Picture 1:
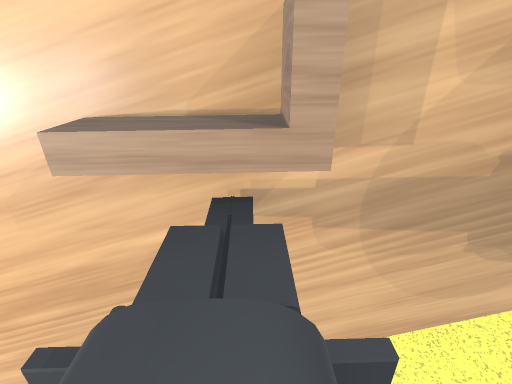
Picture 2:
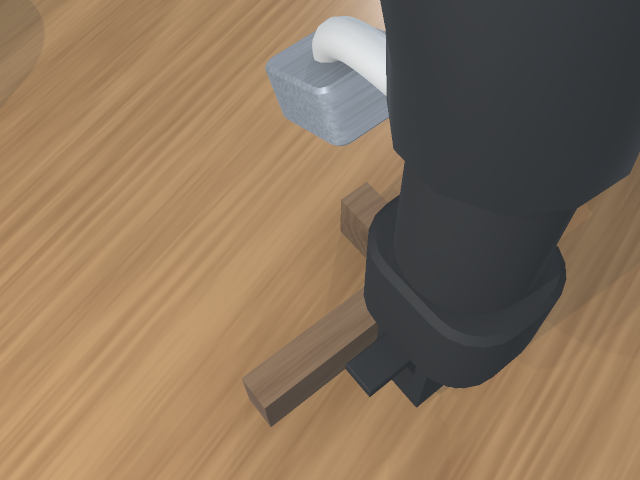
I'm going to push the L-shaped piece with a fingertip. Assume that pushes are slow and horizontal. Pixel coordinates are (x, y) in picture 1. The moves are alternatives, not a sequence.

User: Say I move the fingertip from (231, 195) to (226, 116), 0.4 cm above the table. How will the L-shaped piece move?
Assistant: It slides along with almost no turn.

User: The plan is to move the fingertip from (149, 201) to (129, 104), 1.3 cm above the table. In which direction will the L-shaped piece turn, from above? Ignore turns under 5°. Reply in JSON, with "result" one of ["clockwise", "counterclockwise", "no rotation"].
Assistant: {"result": "clockwise"}

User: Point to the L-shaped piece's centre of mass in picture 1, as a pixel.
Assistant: (226, 120)
